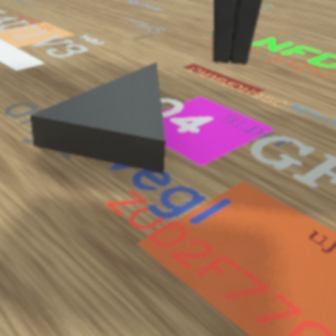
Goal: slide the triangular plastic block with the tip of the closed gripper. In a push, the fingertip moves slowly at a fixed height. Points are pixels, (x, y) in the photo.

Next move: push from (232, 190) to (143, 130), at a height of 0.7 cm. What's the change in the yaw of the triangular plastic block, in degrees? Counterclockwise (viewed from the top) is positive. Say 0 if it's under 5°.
-16
